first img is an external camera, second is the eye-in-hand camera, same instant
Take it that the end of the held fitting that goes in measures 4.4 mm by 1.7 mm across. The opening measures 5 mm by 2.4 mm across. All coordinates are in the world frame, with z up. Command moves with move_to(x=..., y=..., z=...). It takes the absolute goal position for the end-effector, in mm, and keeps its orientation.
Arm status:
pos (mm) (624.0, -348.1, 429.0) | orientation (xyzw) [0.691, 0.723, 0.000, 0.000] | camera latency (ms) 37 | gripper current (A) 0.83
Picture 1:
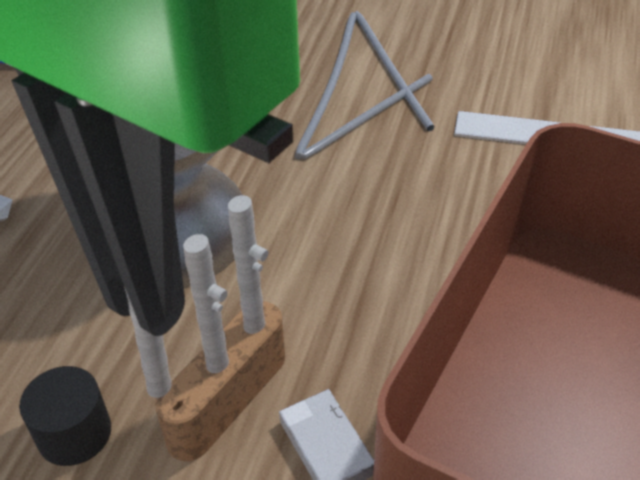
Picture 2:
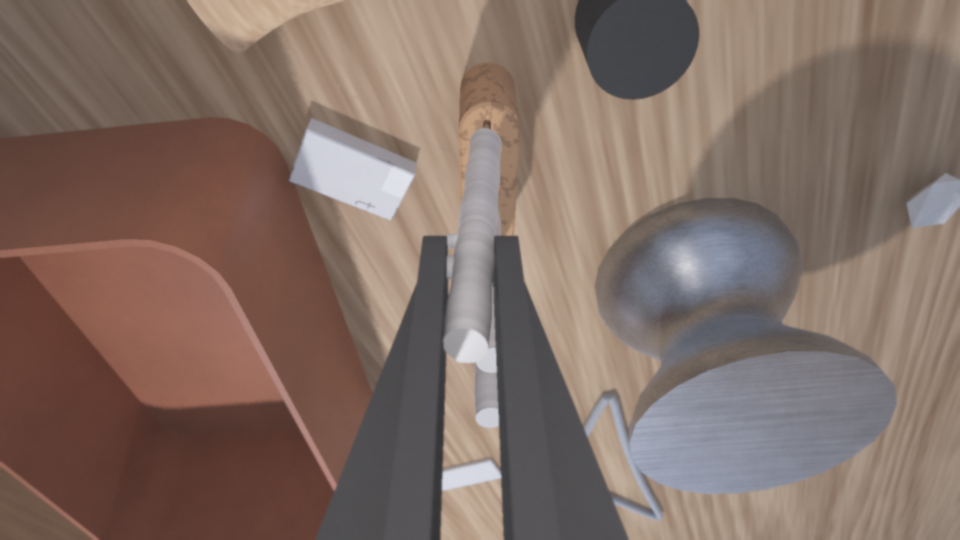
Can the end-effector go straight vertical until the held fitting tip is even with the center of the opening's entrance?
move_to(x=624.0, y=-348.1, z=414.4)

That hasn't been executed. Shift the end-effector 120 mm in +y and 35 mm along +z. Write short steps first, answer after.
Now at (624.0, -348.1, 429.0)
Move by (0.0, 120.0, 35.0)
x: 624.0 + 0.0 = 624.0
y: -348.1 + 120.0 = -228.1
z: 429.0 + 35.0 = 464.0
=> move_to(x=624.0, y=-228.1, z=464.0)
